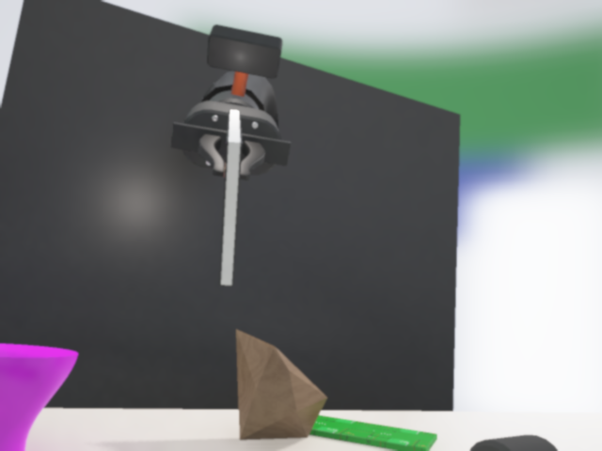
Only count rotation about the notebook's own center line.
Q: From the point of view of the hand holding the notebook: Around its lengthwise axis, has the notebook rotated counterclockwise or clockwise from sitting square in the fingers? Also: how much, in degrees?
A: 5° clockwise
